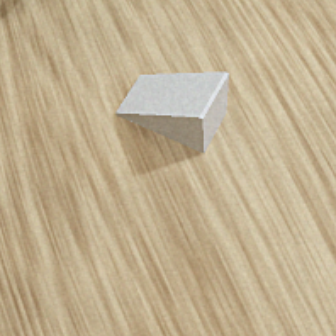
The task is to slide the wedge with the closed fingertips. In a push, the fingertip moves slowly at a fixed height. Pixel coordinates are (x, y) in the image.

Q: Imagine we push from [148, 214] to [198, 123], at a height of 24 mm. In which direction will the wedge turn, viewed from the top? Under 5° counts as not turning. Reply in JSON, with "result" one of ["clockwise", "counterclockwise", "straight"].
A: {"result": "counterclockwise"}
